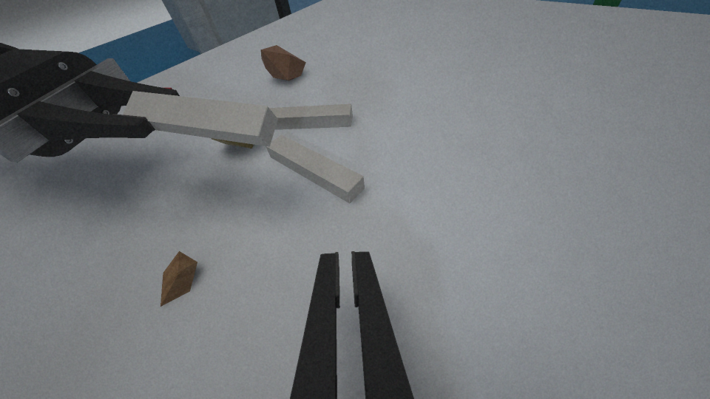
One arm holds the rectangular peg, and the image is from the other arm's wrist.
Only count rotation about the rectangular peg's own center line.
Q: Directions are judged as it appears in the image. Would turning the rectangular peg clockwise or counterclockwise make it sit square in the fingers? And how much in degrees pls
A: Clockwise, 25 deg
